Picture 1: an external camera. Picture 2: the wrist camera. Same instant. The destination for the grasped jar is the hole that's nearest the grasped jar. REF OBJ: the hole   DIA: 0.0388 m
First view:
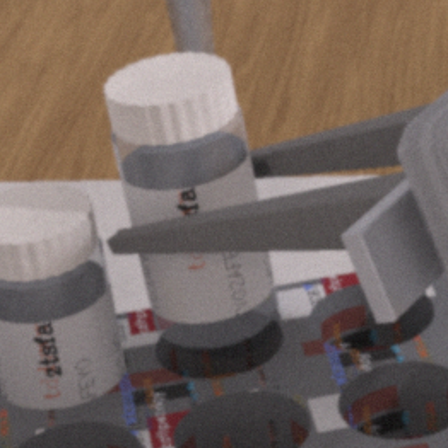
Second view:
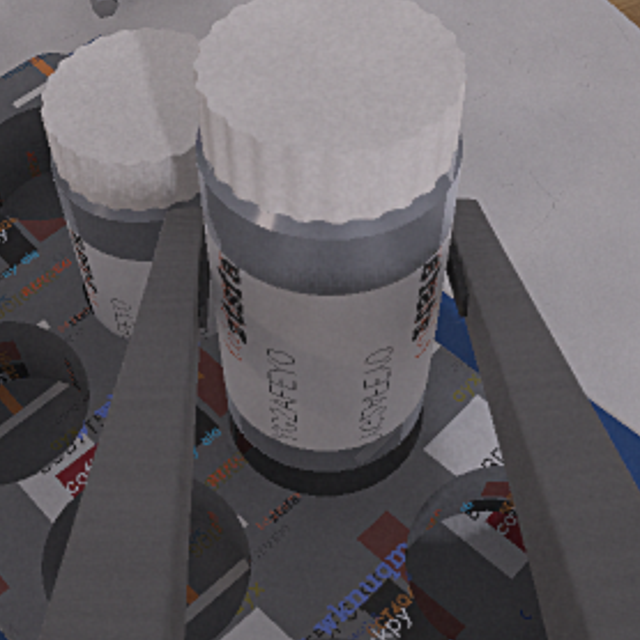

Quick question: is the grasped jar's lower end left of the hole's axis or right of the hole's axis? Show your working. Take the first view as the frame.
Lower end at (218, 318), hole at (219, 342)
Gap along the axis ≈ 9.2 mm
Pushed straight in, it lands at (222, 344)
Its miss has a component of 2.5 px right
Scale that way ≈ 3.34 px/mm
Offset = 2.5 / 3.34 = 0.7 mm
Answer: right
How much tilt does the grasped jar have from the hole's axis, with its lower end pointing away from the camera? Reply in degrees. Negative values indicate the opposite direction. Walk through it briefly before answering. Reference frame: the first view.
Lower end at (218, 318)
50 mm back along its center line: (186, 171)
If it were straight, that would be at (196, 172)
The difference has a component of 2.8 px farther from the camera
At about 1.62 px/mm, that's 2.8 / 1.62 = 1.7 mm
Its top leans asin(1.7 / 50) = 2° that way, so its lower end points closer to the camera
Answer: -2
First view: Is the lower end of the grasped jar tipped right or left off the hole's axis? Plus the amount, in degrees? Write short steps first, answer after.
Lower end at (218, 318)
50 mm back along its center line: (186, 171)
If it were straight, that would be at (196, 172)
The difference has a component of 9.3 px left
At about 3.54 px/mm, that's 9.3 / 3.54 = 2.6 mm
Its top leans asin(2.6 / 50) = 3° that way, so its lower end points right
Answer: right, 3 degrees
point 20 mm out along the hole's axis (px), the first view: (210, 287)
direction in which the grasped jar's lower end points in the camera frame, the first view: [0.11, 0.85, 0.51]
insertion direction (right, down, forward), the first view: [0.05, 0.85, 0.53]
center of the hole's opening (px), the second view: (325, 406)
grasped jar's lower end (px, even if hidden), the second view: (325, 390)
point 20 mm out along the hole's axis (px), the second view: (327, 356)
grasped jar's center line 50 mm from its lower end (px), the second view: (328, 213)
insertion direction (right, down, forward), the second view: [0.01, 0.69, 0.73]
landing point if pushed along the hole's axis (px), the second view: (324, 412)
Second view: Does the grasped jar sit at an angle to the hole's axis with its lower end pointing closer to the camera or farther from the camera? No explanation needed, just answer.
closer
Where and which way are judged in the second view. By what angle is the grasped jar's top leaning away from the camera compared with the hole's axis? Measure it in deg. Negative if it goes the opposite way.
4
